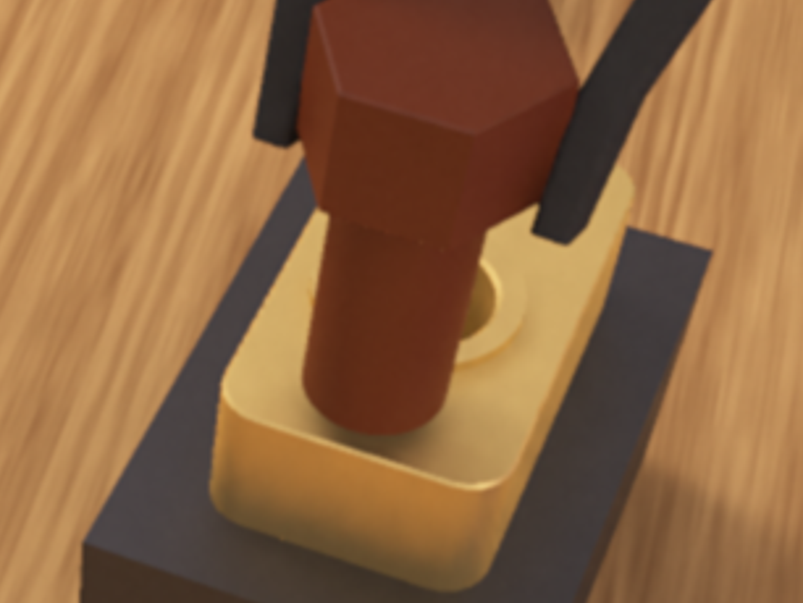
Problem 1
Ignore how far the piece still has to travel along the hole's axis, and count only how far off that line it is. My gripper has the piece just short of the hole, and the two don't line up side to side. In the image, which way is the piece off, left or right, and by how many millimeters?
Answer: Left, 4.4 mm
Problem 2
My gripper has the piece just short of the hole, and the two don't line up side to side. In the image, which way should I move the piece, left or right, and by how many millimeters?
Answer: Right, 4.4 mm
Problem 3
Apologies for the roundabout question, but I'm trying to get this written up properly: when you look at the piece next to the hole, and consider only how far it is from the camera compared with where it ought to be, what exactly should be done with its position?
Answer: Move it farther from the camera
